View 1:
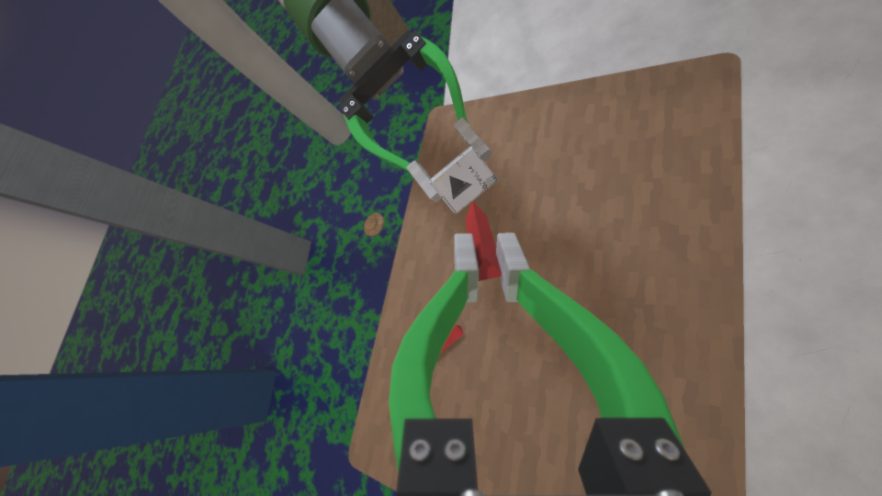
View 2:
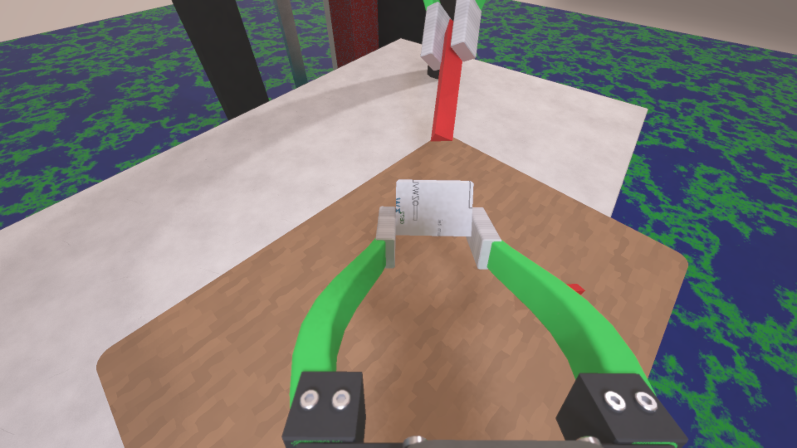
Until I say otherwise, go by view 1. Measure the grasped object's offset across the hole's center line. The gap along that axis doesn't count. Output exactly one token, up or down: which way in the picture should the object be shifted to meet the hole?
up
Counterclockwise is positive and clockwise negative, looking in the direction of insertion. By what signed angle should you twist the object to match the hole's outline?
+26°
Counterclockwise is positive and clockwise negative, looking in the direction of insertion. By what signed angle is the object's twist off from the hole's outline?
-26°
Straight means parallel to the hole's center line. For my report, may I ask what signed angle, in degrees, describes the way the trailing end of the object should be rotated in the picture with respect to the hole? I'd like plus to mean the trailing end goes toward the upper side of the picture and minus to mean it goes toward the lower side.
+12°
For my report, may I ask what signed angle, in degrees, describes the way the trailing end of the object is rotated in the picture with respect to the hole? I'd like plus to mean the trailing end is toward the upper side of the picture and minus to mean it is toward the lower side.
-12°
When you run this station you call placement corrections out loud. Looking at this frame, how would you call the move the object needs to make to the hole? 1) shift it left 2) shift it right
1
